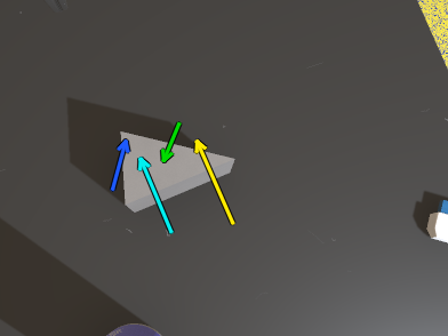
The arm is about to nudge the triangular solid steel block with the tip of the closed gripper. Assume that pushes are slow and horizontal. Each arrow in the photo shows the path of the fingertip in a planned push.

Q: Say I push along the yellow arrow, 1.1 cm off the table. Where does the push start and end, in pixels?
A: From (232, 223) to (197, 141)

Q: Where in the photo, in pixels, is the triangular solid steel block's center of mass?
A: (162, 171)

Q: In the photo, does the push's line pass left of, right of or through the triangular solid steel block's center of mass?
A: Right of it

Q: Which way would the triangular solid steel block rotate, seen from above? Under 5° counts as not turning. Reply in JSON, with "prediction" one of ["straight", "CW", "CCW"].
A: {"prediction": "CCW"}
